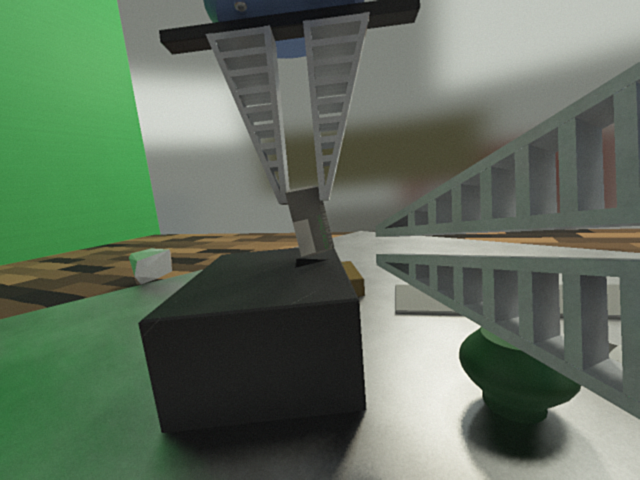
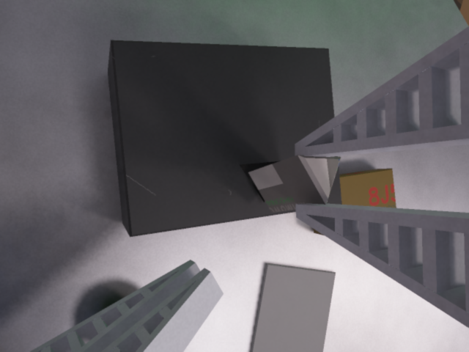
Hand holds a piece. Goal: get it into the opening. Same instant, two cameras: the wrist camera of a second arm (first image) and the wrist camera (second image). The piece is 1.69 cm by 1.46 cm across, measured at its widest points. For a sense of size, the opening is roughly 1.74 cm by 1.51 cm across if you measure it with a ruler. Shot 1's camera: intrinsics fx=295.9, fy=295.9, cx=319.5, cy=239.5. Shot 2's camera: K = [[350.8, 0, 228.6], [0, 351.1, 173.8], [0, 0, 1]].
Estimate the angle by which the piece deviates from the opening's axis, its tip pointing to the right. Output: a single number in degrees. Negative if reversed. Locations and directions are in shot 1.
9

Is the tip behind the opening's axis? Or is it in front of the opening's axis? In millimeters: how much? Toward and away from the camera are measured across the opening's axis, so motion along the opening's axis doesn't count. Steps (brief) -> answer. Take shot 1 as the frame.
Shot 1: tip at (314, 253), opening at (306, 261)
Shot 2: tip at (267, 186), opening at (261, 176)
Let g be the gap along the axis, d the offset away from shot 1's camera, and s the offset to the right in shot 1
s ≈ 3.8 mm
In shot 1 it looks 3.2 mm out along the axis: 0.97 g + 0.25 d = 3.2
In shot 2 it looks 2.2 mm out along the axis: 0.44 g + 0.9 d + 0.08 s = 2.2
Solving: g = 3.2 mm, d = 0.6 mm
=> Behind, 0.6 mm

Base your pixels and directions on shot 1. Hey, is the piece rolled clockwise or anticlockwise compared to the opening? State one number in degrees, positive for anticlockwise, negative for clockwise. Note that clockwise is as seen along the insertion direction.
-5

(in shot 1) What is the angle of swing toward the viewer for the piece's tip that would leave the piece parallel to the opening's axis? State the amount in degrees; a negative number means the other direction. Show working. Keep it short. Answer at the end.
If it were straight, the piece would be seen about 77° from end-on
It's seen about 85° from end-on
Its tail end leans 85 - 77 = 8° away from the viewer, so its tip points toward the viewer
=> -8

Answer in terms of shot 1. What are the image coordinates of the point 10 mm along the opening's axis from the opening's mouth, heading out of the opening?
(304, 240)

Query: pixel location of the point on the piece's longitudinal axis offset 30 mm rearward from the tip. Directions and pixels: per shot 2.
(324, 171)

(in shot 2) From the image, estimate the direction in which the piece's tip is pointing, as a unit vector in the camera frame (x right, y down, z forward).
[-0.45, 0.17, 0.87]

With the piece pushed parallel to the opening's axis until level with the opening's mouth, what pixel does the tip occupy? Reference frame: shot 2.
(263, 186)

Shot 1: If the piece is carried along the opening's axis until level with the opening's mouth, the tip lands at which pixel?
(314, 260)
